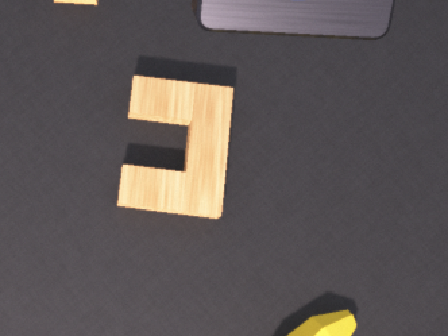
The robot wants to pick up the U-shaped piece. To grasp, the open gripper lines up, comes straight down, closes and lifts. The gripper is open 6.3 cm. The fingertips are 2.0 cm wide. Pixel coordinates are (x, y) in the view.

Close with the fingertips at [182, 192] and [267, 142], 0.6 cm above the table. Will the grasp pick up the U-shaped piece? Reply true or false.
false
